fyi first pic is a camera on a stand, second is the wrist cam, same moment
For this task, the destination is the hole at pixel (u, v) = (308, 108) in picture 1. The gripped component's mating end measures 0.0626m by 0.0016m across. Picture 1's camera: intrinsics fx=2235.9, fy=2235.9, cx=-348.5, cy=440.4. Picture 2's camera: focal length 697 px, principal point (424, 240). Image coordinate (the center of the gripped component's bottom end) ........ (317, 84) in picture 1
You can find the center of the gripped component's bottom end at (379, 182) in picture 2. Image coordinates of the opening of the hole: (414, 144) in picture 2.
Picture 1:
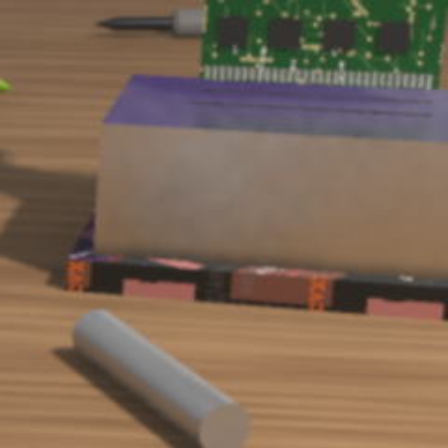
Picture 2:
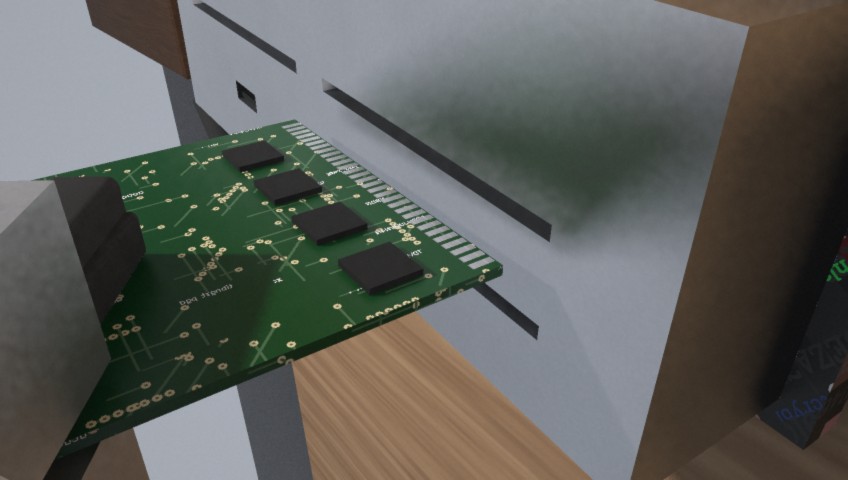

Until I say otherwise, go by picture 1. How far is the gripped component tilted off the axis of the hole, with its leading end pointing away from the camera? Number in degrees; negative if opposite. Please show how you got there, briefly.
If it were straight, the gripped component would be seen about 78° from end-on
It's seen about 78° from end-on
Its tail end leans 78 - 78 = 0°
Answer: 0
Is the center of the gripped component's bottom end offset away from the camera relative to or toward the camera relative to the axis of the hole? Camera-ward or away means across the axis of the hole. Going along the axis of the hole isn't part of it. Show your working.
Picture 1: leading end at (317, 84), hole at (308, 108)
Picture 2: leading end at (379, 182), hole at (414, 144)
Let g be the gap along the axis, d the offset away from picture 1's camera, and s the offset to the right in picture 1
s ≈ 1.8 mm
In picture 1 it looks 6.7 mm out along the axis: 0.98 g + 0.21 d = 6.7
In picture 2 it looks 4.3 mm across the axis (down is positive): 0.89 d - 0.46 s = 4.3
Solving: g = 5.6 mm, d = 5.8 mm
Answer: away
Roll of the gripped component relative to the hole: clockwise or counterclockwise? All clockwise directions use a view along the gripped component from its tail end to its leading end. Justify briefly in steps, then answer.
Across its leading end, its midline runs from (203, 79) to (434, 89)
Matched to the hole, that would run from (203, 78) to (434, 90)
So it's rolled about 2° counterclockwise
Answer: counterclockwise
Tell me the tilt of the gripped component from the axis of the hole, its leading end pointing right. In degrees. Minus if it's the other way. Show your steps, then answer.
Leading end at (317, 84)
20 mm back along its center line: (323, 10)
If it were straight, that would be at (324, 10)
The difference has a component of 0.1 px left
At about 3.87 px/mm, that's 0.1 / 3.87 = 0.0 mm
Its tail end leans asin(0.0 / 20) = 0° that way
Answer: 0
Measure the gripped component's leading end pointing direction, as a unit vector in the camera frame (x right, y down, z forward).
[0.02, 0.93, 0.37]
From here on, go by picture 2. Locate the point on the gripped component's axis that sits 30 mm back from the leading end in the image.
(198, 235)
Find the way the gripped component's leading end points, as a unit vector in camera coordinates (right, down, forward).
[0.83, -0.29, 0.48]
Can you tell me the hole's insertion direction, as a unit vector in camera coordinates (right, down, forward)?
[0.83, -0.30, 0.48]
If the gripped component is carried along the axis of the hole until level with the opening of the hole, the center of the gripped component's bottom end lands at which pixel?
(408, 173)
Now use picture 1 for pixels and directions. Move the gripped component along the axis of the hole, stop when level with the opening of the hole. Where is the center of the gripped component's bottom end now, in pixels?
(315, 104)
